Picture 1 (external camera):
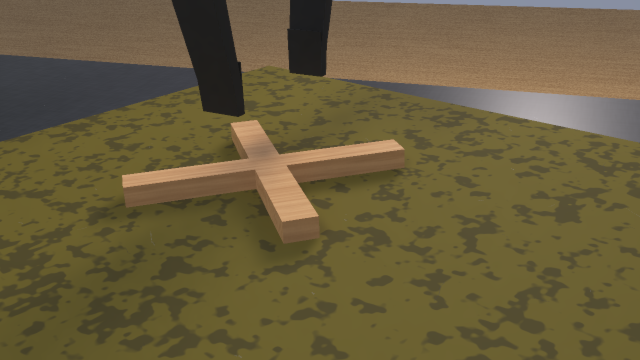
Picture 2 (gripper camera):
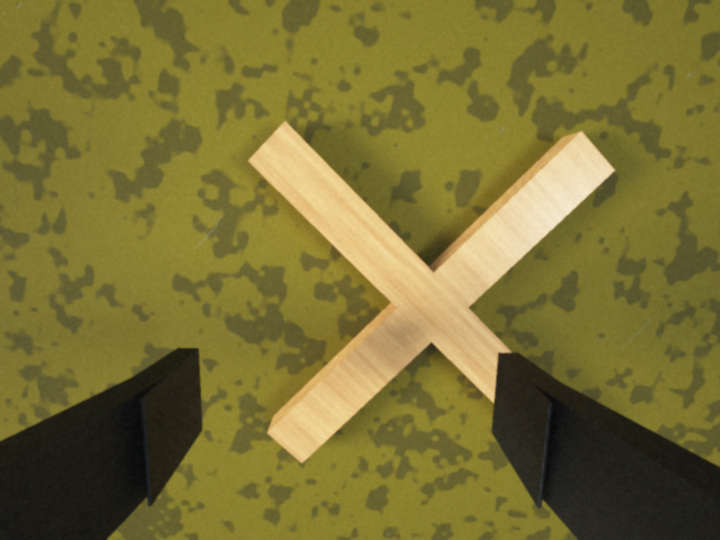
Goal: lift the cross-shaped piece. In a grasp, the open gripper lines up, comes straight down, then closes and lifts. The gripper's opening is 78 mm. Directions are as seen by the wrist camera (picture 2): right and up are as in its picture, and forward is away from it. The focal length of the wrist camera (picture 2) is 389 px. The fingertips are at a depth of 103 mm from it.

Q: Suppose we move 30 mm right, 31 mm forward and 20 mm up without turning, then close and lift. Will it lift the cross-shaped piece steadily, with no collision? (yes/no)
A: yes
